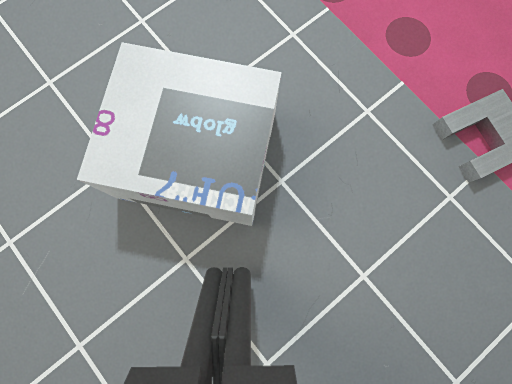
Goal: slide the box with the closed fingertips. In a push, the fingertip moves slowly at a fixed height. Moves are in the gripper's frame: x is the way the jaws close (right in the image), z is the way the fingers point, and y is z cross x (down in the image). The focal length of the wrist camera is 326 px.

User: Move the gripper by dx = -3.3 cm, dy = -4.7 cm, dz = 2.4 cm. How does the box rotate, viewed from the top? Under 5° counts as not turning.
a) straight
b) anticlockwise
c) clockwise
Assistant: c
